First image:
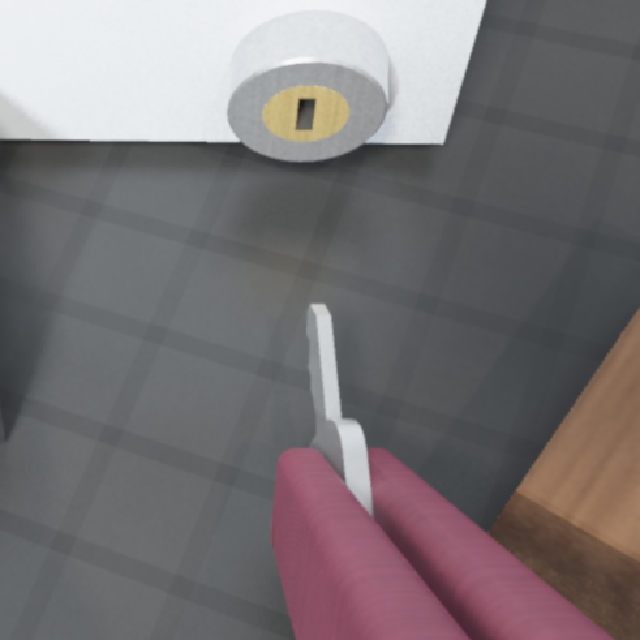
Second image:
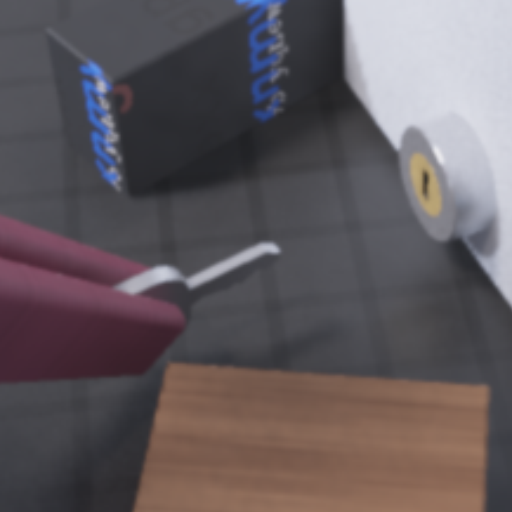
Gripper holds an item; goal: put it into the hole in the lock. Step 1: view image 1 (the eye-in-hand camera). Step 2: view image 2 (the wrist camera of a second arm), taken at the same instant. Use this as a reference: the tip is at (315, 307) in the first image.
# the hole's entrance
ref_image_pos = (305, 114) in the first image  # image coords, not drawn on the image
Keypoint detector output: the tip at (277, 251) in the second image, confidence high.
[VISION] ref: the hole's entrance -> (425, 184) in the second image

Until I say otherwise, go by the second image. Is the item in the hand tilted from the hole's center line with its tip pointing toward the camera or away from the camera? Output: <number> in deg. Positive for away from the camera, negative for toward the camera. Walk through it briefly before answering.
If it were straight, the item would be seen about 75° from end-on
It's seen about 73° from end-on
Its tail end leans 75 - 73 = 2° toward the camera, so its tip points away from the camera
Answer: 2
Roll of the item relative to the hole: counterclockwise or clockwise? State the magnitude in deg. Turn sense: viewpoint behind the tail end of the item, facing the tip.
clockwise, 9 deg
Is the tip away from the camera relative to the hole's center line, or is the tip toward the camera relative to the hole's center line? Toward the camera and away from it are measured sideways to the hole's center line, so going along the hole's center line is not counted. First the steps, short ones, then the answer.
The second image: tip at (277, 251), hole at (425, 184)
The first image: tip at (315, 307), hole at (305, 114)
Let g be the gap along the axis, d the offset away from the second image's camera, and s the offset downward in the second image
s ≈ 3.1 mm
In the second image it looks 30.1 mm out along the axis: 0.93 g + 0.36 d = 30.1
In the first image it looks 2.7 mm across the axis (right is positive): -0.71 d + 0.71 s = 2.7
Solving: g = 32.6 mm, d = -0.7 mm
Answer: toward
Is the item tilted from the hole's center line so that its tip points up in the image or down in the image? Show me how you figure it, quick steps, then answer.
Tip at (277, 251)
20 mm back along its center line: (182, 297)
If it were straight, that would be at (176, 285)
The difference has a component of 13.4 px down in the image
At about 5.49 px/mm, that's 13.4 / 5.49 = 2.4 mm
Its tail end leans asin(2.4 / 20) = 7° that way, so its tip points up in the image
Answer: up
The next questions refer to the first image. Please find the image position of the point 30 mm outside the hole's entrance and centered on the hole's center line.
(297, 286)
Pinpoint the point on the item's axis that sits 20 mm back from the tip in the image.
(328, 438)
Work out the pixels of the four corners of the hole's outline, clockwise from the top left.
(298, 98), (316, 98), (312, 130), (295, 130)
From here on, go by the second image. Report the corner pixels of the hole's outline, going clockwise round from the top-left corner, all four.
(423, 166), (429, 174), (427, 202), (421, 194)
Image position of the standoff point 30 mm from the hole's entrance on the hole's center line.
(283, 231)
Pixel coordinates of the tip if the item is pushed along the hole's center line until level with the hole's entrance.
(431, 199)
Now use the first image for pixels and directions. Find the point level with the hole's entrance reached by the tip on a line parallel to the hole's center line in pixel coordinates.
(323, 121)
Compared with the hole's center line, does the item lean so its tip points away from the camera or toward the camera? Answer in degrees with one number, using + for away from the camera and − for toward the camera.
-3
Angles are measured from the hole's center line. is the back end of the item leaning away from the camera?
yes
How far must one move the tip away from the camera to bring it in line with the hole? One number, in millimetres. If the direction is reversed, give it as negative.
-1.8
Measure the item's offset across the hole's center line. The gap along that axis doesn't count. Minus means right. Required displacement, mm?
2.7 mm
